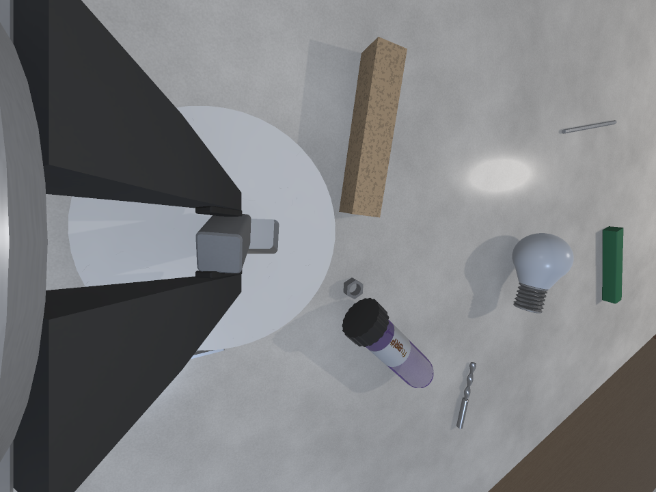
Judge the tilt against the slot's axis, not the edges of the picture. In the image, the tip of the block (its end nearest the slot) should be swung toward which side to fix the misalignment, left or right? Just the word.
left
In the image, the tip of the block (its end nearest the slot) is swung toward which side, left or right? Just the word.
right
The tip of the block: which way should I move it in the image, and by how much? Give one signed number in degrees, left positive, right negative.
13.1°
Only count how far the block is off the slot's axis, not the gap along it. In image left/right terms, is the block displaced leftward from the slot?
Yes
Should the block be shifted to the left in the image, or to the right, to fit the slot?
It should be shifted to the right.
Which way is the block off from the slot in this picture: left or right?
left
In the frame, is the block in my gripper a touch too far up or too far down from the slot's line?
up
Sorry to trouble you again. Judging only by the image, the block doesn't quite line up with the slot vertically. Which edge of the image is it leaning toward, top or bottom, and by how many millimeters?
Top, 4 mm
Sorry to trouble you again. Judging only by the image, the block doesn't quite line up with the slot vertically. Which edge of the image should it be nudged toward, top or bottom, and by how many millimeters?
Bottom, 4 mm
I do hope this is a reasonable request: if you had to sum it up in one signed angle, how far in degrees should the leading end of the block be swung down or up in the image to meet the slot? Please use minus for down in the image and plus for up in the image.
-11.6°
